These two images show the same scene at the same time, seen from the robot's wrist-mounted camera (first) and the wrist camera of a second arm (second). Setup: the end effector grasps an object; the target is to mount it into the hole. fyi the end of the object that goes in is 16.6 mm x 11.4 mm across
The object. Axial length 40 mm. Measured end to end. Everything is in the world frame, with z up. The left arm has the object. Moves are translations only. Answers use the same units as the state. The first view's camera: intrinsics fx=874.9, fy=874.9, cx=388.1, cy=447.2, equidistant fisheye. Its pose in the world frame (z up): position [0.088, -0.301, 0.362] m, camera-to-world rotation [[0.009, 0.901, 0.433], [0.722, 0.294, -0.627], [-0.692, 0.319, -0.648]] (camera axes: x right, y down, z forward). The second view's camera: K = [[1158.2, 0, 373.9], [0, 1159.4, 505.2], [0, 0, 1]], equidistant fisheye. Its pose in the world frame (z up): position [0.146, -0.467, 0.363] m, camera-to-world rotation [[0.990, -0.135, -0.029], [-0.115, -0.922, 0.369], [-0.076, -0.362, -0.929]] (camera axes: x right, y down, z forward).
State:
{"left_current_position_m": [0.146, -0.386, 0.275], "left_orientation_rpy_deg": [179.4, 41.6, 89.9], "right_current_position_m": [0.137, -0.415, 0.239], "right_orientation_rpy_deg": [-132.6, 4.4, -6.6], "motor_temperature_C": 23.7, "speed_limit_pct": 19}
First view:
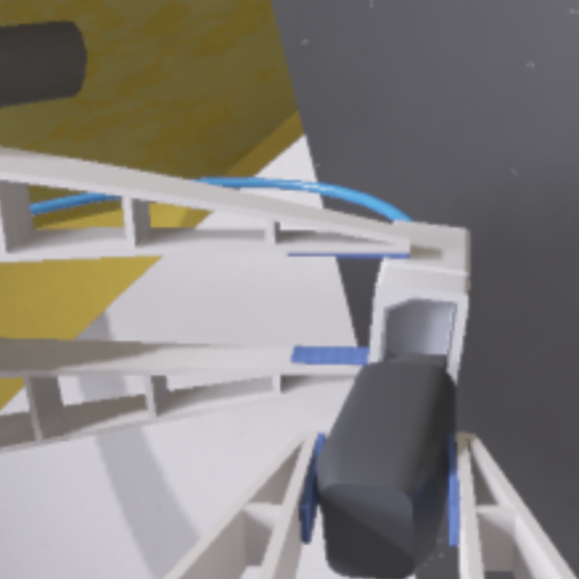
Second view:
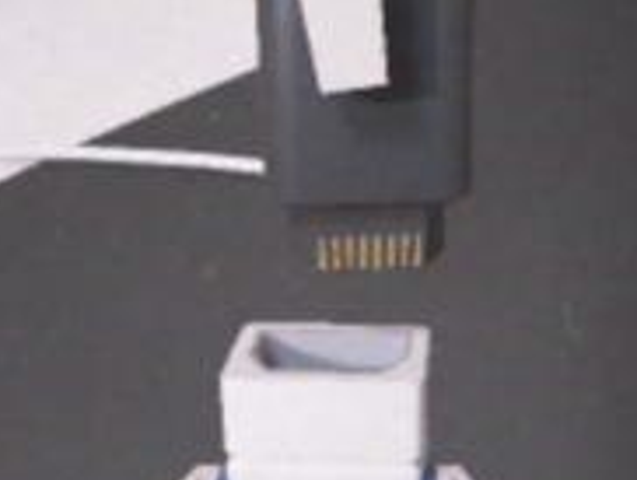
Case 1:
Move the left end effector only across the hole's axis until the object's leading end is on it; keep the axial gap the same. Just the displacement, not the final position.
[-0.004, 0.000, 0.001]
